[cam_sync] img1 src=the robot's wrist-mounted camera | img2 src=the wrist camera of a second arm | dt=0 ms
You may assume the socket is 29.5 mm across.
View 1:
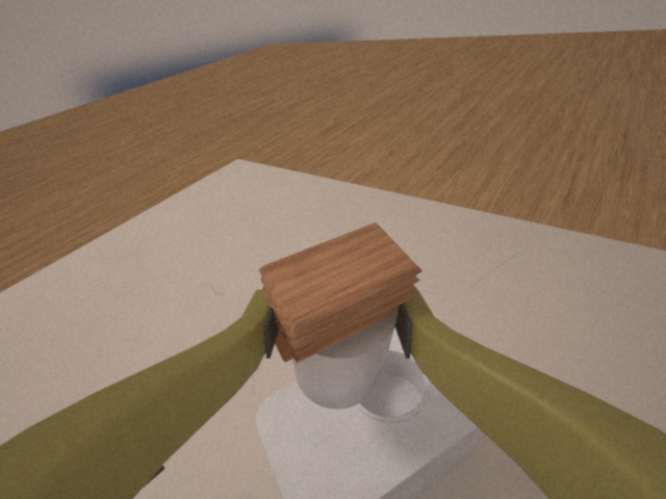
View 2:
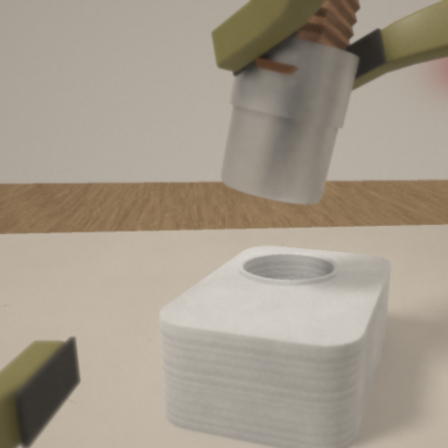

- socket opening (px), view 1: (387, 380)
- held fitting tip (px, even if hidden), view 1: (336, 367)
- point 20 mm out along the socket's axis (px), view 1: (386, 351)
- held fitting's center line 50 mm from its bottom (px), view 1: (340, 273)
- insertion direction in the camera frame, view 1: [0.13, 0.77, 0.62]
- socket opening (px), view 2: (288, 265)
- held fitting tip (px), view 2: (270, 190)
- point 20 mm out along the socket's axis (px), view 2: (289, 204)
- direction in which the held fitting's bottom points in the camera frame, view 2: [-0.21, 0.93, 0.31]
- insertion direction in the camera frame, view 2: [-0.01, 0.95, 0.32]
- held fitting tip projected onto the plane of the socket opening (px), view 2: (269, 284)
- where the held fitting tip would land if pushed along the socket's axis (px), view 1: (345, 407)

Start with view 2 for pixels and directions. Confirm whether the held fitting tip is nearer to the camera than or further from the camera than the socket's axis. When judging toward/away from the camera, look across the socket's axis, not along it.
nearer

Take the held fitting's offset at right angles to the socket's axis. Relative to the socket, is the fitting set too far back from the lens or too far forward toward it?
Too far forward toward the lens, 20 mm.

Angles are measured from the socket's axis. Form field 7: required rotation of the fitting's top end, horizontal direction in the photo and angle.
Left, 11°

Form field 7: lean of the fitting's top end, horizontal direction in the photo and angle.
Right, 11°

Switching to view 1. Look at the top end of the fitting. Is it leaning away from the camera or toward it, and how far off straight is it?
Toward the camera, 8 degrees

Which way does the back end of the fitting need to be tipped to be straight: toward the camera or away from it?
The back end needs to be tipped away from the camera.
